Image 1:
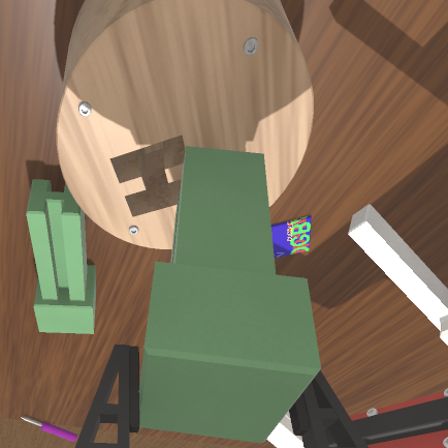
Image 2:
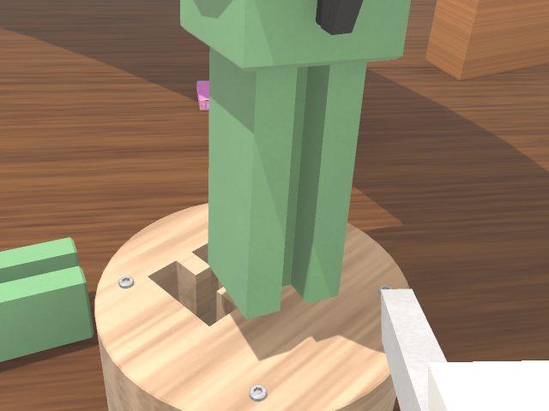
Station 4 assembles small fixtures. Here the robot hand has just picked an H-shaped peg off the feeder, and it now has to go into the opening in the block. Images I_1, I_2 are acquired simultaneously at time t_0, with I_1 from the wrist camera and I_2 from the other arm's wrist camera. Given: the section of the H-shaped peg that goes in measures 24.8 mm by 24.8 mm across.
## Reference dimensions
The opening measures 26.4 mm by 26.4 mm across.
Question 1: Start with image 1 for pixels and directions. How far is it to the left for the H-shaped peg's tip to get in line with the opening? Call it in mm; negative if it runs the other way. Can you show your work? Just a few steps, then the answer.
Leading end at (216, 184), opening at (155, 179)
Gap along the axis ≈ 12.9 mm
Pushed straight in, it lands at (212, 161)
Its miss has a component of 59.4 px to the right
Scale that way ≈ 2.77 px/mm
Offset = 59.4 / 2.77 = 21.4 mm
Answer: 21.4
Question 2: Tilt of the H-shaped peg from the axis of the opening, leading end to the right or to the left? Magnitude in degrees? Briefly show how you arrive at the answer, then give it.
Leading end at (216, 184)
50 mm back along its center line: (214, 288)
If it were straight, that would be at (233, 296)
The difference has a component of 19.0 px to the left
At about 3.64 px/mm, that's 19.0 / 3.64 = 5.2 mm
Its back end leans asin(5.2 / 50) = 6° that way, so its leading end points to the right
Answer: Right, 6 degrees
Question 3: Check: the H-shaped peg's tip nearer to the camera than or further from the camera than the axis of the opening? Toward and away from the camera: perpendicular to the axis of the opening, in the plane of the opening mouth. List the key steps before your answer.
Image 1: leading end at (216, 184), opening at (155, 179)
Image 2: leading end at (271, 282), opening at (213, 278)
Let g be the gap along the axis, d the offset away from image 1's camera, and s the offset to the right in image 1
s ≈ 21.5 mm
In image 1 it looks 3.2 mm out along the axis: 0.57 g + 0.82 d - 0.09 s = 3.2
In image 2 it looks -1.2 mm out along the axis: 0.74 g - 0.38 d - 0.55 s = -1.2
Solving: g = 13.0 mm, d = -2.7 mm
Answer: Nearer
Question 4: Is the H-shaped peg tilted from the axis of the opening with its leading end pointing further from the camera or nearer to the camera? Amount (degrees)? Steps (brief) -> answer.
If it were straight, the H-shaped peg would be seen about 37° from end-on
It's seen about 32° from end-on
Its back end leans 37 - 32 = 5° nearer to the camera, so its leading end points further from the camera
Answer: Further, 5 degrees
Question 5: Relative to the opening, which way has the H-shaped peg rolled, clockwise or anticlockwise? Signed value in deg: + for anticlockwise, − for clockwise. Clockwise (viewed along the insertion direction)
-21
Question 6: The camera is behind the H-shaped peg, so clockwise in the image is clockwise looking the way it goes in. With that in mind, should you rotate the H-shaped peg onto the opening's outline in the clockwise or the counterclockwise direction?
Rotate it in the counterclockwise direction.
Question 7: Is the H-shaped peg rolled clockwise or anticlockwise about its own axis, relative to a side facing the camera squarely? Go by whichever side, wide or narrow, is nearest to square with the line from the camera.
Clockwise
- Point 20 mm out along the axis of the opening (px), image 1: (156, 215)
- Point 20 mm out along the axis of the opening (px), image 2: (213, 222)
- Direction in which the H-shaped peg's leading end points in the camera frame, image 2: [-0.06, 0.89, 0.46]
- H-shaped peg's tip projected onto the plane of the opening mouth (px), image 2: (268, 318)
